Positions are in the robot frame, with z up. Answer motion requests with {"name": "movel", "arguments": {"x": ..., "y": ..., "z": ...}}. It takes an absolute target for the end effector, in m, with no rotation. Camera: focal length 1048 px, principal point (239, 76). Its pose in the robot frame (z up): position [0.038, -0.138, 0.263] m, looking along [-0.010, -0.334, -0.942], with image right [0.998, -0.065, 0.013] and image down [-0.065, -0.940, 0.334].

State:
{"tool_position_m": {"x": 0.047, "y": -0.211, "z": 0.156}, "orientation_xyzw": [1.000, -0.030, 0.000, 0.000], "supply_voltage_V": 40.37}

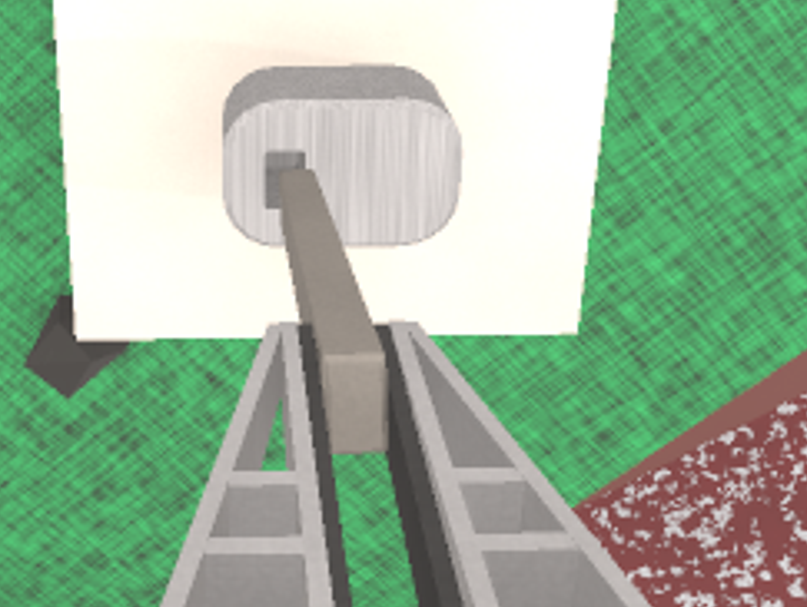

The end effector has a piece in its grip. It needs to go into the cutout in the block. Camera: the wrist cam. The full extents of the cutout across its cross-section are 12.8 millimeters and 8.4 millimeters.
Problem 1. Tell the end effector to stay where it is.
{"name": "movel", "arguments": {"x": 0.047, "y": -0.211, "z": 0.156}}

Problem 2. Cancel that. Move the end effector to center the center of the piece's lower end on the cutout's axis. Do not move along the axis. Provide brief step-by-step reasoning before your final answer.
Now at {"x": 0.047, "y": -0.211, "z": 0.156}
Move by {"x": -0.002, "y": 0.000, "z": 0.000}
x: 0.047 - 0.002 = 0.045
y: -0.211 + 0.000 = -0.211
z: 0.156 + 0.000 = 0.156
=> {"name": "movel", "arguments": {"x": 0.045, "y": -0.211, "z": 0.156}}
